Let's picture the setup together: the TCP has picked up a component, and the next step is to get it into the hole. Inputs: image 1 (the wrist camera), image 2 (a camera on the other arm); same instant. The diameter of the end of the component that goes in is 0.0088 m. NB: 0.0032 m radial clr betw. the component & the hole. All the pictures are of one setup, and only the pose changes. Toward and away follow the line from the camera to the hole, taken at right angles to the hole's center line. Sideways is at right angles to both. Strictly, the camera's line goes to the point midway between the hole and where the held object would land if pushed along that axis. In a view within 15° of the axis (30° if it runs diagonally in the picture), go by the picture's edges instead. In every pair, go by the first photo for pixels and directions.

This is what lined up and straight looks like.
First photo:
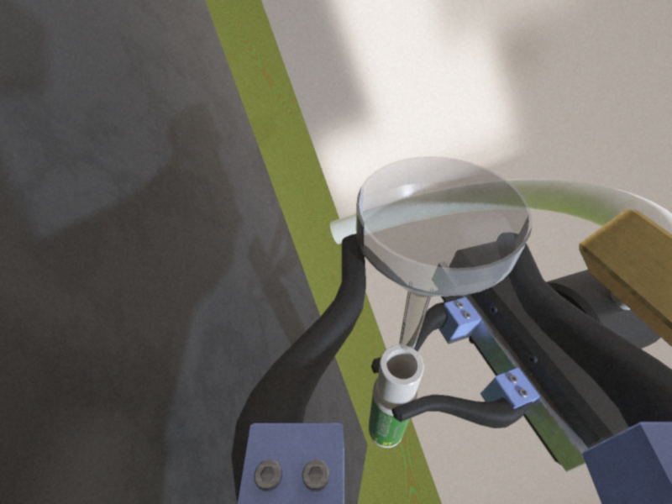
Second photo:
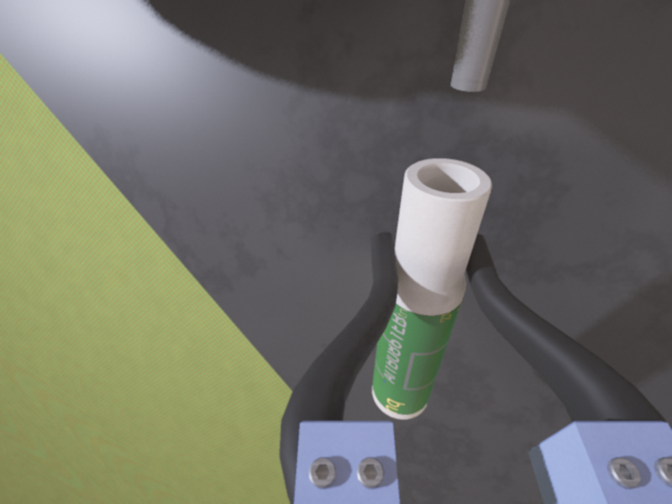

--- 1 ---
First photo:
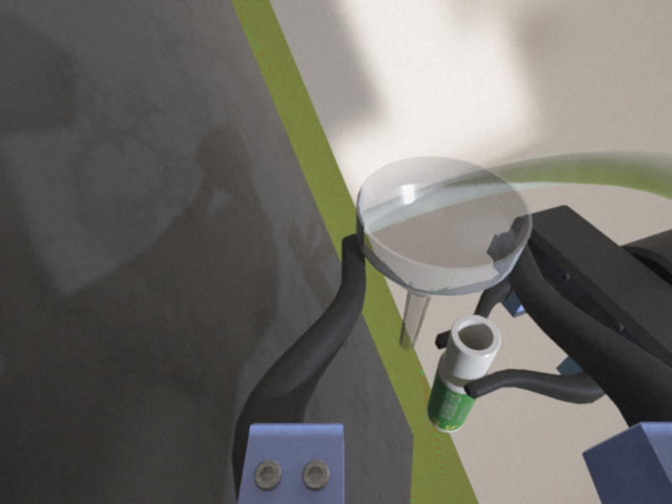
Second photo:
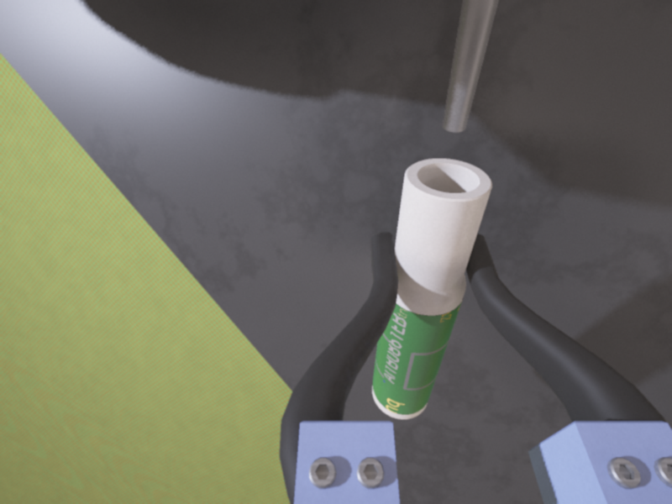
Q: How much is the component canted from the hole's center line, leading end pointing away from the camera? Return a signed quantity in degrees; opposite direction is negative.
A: -2
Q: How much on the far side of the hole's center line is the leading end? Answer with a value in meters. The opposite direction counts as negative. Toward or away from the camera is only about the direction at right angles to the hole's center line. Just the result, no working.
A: -0.0144
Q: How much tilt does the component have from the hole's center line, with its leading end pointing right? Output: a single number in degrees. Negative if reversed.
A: -4
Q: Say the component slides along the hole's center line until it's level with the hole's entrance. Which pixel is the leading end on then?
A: x=407, y=344
